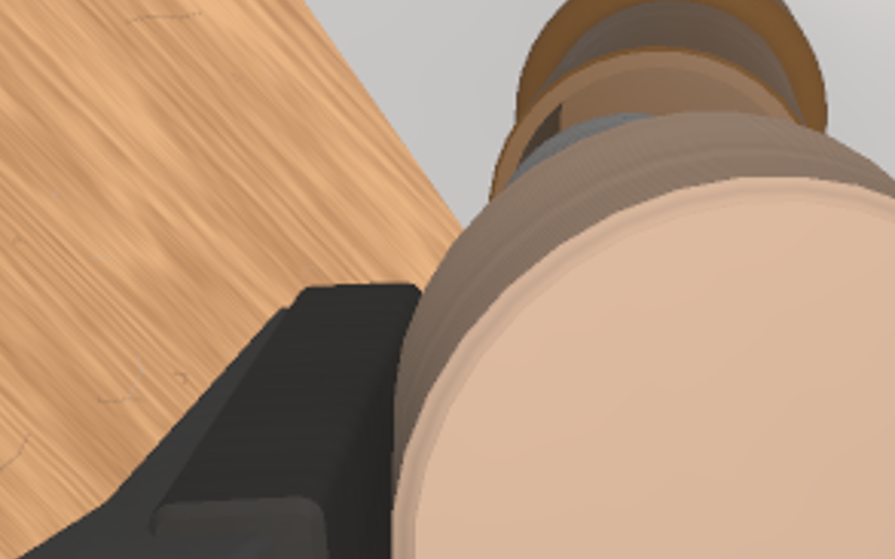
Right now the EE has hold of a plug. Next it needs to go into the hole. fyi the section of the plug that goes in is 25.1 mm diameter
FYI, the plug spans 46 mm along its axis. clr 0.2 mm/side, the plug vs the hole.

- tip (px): (625, 245)
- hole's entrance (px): (659, 214)
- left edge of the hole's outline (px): (509, 217)
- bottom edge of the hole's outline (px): (661, 357)
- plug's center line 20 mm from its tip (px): (669, 336)
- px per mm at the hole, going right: 11.7

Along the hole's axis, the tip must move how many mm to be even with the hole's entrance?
Can't tell exactly from nearly end-on: roughly 0 to 13 mm. A side view would settle it.
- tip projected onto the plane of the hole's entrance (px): (631, 217)

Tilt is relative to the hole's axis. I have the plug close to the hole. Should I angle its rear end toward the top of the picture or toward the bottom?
Top

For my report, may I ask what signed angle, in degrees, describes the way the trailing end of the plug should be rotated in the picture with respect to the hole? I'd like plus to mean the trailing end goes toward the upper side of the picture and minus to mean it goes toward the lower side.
+4°

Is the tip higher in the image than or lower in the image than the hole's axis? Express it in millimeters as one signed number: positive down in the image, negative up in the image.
0.3

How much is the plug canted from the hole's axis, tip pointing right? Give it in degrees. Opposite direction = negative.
-11

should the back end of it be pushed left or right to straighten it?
left
